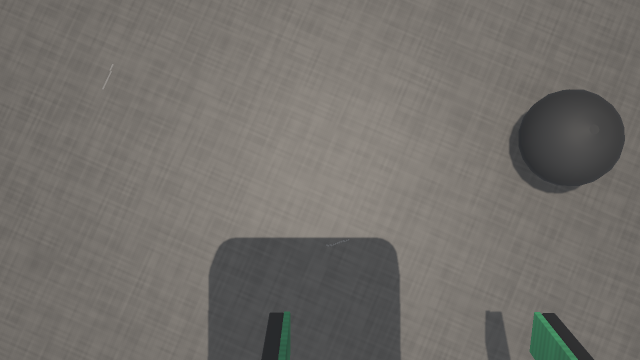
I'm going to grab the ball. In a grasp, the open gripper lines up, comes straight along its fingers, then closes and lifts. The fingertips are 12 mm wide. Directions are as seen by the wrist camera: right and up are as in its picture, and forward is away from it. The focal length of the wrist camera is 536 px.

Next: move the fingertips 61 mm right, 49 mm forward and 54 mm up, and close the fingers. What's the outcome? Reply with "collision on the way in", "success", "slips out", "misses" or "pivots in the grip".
success

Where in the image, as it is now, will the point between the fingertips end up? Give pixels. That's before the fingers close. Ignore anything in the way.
[554, 144]

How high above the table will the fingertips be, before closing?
11 mm

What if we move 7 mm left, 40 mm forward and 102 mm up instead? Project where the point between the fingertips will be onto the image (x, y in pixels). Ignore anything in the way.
[371, 5]

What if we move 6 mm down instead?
[410, 352]

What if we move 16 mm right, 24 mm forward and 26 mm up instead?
[449, 229]

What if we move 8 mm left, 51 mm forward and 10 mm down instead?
[365, 320]

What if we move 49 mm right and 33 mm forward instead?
[539, 303]
